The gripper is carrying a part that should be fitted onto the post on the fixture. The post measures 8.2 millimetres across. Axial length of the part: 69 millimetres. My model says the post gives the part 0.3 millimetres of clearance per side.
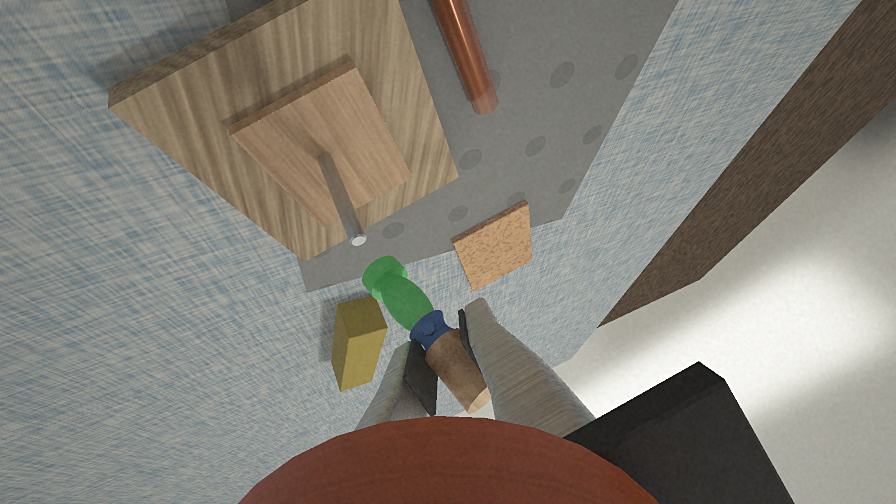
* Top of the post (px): (358, 241)
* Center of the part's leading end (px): (379, 271)
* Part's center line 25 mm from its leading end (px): (413, 310)
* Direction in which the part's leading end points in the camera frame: [-0.62, -0.59, 0.51]
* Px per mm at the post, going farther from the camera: 1.3
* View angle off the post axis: 52°
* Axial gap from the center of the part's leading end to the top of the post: 2.08 cm
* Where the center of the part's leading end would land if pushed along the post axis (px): (365, 236)
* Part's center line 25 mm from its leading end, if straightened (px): (400, 320)

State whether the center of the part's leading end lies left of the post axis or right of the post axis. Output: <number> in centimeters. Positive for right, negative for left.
0.34

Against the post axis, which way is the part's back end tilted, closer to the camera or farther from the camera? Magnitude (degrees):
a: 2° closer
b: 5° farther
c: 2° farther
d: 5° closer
d

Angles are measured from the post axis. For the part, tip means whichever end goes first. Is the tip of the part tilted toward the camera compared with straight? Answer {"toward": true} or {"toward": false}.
{"toward": false}

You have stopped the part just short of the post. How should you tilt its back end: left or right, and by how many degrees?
Left, 14°

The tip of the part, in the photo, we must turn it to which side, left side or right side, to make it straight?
right

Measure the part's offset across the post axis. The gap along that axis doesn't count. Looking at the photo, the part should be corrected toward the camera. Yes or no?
No

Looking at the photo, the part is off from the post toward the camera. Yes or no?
Yes
